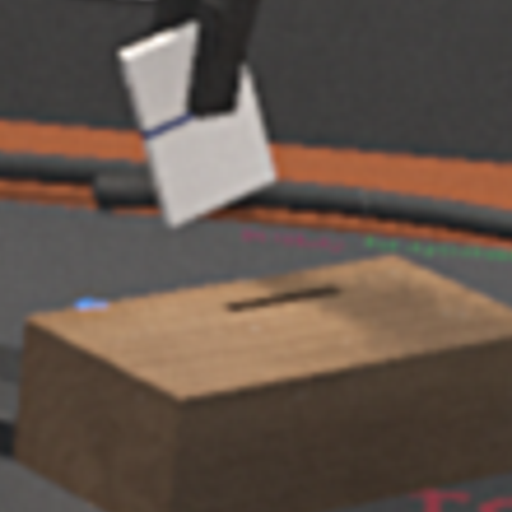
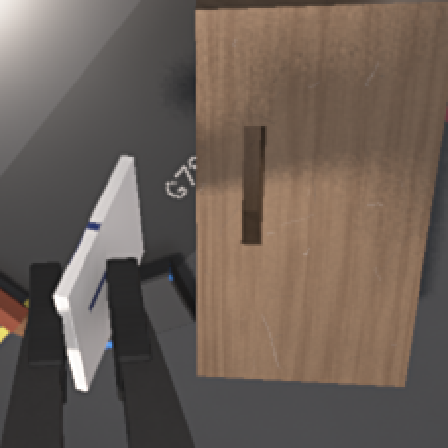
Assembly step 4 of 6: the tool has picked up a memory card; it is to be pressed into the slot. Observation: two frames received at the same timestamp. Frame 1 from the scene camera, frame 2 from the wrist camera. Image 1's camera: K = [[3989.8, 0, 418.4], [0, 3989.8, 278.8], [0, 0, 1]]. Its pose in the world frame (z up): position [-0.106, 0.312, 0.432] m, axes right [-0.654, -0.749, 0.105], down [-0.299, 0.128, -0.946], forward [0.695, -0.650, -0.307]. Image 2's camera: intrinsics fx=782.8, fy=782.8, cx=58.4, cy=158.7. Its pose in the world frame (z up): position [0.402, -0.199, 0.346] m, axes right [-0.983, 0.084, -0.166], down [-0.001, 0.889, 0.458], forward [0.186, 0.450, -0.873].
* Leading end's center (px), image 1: [221, 202]
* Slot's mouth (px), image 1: [283, 298]
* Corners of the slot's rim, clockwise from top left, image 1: [218, 305], [332, 286], [347, 292], [232, 312]
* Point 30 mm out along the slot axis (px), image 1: [299, 134]
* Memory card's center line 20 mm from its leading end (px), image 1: [192, 97]
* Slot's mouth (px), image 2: [253, 187]
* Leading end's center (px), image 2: [133, 205]
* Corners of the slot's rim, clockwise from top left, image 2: [244, 125], [266, 125], [261, 244], [241, 244]
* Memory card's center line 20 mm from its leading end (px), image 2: [97, 288]
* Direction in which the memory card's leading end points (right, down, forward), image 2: [0.37, -0.65, 0.67]
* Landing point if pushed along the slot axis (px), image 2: [138, 176]
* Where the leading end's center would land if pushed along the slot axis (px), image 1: [215, 260]
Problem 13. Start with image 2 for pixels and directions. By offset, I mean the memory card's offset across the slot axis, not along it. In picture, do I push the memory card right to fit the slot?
Yes
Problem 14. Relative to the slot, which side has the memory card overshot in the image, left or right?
Left
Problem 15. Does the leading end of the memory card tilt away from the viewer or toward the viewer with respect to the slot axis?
Toward
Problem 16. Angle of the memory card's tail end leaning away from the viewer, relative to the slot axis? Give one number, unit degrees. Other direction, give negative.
15
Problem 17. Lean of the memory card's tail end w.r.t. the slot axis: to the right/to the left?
Left
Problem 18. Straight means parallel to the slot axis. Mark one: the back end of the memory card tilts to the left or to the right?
left
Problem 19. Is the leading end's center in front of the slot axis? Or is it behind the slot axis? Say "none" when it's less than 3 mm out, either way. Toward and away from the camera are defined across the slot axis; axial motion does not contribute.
none
